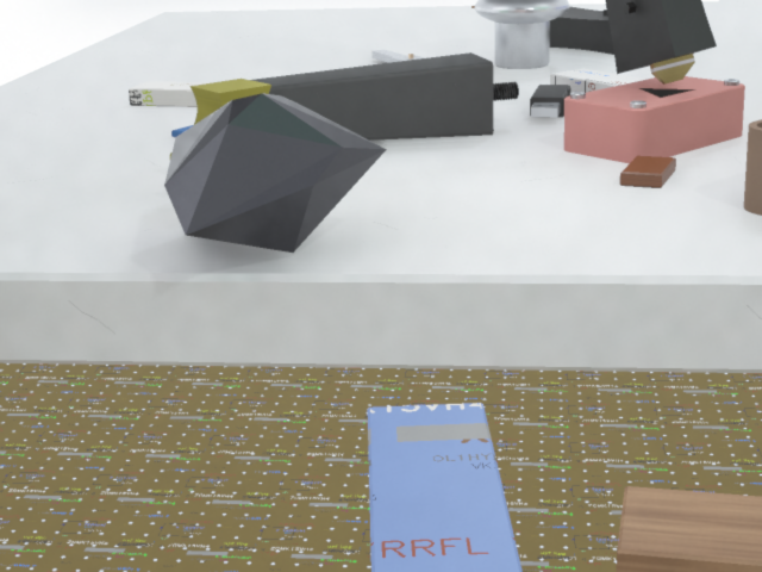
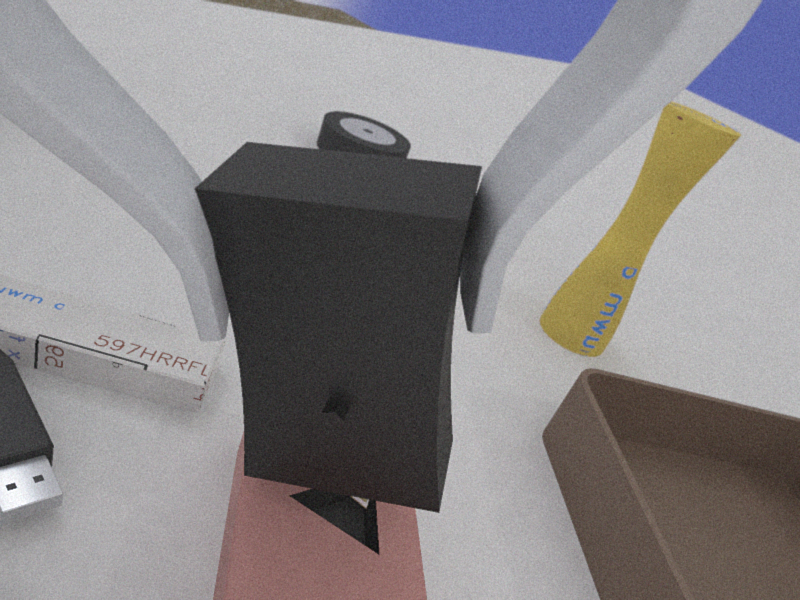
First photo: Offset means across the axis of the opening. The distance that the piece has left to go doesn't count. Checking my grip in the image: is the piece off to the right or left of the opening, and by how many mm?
Right, 2.1 mm

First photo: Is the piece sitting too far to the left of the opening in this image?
No

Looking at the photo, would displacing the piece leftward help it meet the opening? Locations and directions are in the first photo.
Yes

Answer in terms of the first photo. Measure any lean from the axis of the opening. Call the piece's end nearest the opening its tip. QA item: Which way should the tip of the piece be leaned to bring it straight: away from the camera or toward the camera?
The tip should be leaned 10° away from the camera.

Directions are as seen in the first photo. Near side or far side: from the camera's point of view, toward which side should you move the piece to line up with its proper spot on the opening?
Near side

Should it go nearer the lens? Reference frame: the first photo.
Yes

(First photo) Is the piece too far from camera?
Yes

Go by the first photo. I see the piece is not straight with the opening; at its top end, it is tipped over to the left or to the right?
It is tipped to the left.

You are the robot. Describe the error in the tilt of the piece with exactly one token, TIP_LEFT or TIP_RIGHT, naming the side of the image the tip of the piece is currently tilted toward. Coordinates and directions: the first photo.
TIP_RIGHT

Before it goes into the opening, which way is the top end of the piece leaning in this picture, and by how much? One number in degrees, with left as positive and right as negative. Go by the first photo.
15°
